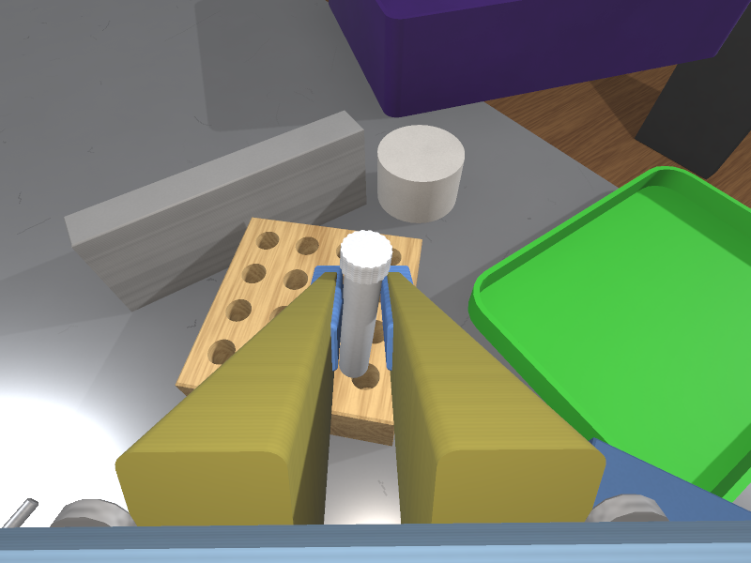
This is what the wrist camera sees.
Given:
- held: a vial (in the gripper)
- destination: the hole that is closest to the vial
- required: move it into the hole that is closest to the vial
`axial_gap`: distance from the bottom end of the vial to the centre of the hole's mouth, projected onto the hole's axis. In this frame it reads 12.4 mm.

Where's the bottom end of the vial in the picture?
[353, 365]
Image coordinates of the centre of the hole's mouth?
[365, 376]
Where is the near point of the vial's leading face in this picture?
[354, 377]
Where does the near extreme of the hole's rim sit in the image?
[366, 390]
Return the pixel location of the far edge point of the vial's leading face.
[352, 354]
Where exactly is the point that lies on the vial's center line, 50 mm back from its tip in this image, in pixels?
[365, 258]
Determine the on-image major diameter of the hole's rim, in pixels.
29 px
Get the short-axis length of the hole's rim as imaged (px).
27 px
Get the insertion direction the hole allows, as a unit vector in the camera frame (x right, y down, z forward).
[0.02, 0.57, 0.82]
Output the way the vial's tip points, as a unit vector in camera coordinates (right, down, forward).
[-0.08, 0.63, 0.77]
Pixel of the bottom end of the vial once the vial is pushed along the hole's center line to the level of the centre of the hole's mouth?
[355, 380]
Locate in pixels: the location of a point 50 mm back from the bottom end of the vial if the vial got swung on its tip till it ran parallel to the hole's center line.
[342, 271]
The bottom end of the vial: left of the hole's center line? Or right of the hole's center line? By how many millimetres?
Left, 4 mm
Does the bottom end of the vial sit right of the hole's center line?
No
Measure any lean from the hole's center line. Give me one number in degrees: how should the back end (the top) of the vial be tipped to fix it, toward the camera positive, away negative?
+4.0°
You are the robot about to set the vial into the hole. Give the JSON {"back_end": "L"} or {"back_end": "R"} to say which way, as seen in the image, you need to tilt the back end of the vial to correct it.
{"back_end": "L"}
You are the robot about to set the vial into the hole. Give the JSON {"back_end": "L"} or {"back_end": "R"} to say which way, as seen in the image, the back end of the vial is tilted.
{"back_end": "R"}
